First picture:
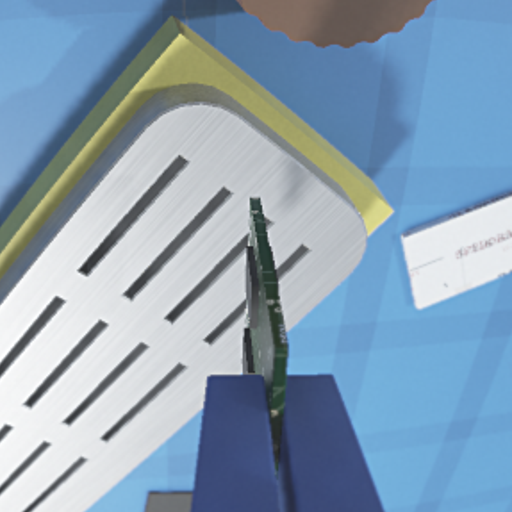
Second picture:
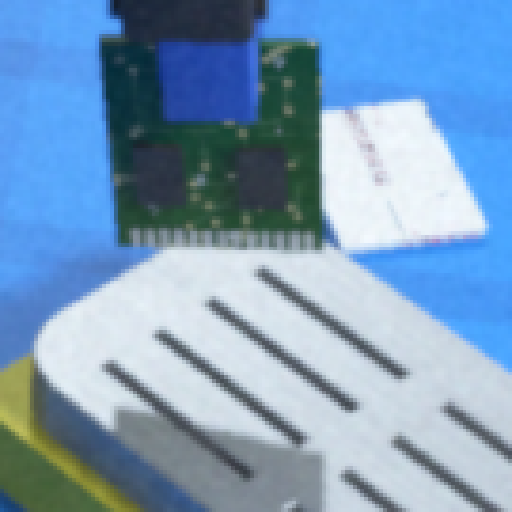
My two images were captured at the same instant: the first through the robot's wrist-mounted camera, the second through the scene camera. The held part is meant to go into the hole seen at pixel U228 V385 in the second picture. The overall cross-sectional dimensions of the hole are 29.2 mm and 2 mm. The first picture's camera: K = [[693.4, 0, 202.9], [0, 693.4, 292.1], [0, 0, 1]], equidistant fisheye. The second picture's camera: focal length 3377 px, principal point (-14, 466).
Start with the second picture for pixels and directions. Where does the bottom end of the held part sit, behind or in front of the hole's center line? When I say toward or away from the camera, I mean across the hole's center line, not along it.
behind
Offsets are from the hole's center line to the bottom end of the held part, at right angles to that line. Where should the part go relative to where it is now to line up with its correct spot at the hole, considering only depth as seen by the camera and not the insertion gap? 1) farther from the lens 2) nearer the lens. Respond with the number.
2
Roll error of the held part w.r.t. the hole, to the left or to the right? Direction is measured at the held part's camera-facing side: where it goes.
right
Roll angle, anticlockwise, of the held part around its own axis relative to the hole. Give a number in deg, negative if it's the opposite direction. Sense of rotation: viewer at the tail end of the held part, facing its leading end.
41
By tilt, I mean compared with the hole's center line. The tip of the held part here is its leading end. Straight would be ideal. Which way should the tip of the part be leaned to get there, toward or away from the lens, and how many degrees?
Toward the lens, 8°
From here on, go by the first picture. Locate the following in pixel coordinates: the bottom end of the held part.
(251, 278)
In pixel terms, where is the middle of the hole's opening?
(175, 246)
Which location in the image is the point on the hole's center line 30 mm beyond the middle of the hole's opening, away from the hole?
(197, 357)
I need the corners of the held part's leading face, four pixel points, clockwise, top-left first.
(249, 196), (260, 196), (253, 349), (243, 349)
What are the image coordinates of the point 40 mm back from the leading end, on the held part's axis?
(272, 447)
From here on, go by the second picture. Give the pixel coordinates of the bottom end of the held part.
(220, 246)
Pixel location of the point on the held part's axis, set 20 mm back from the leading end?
(214, 148)
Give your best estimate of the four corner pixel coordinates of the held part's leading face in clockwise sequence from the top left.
(117, 238), (324, 244), (323, 253), (116, 247)
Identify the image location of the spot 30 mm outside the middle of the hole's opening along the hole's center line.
(250, 224)
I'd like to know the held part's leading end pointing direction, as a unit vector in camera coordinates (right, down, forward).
[0.09, 0.61, 0.79]
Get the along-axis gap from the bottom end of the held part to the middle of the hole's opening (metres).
0.0160 m
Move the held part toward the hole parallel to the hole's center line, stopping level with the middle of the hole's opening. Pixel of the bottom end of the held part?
(209, 330)
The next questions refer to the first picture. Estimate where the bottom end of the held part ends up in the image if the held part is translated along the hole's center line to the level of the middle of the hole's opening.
(234, 226)
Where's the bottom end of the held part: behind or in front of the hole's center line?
in front
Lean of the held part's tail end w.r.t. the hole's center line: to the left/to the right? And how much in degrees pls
left, 6°
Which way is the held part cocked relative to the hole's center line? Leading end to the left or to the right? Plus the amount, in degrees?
right, 6°
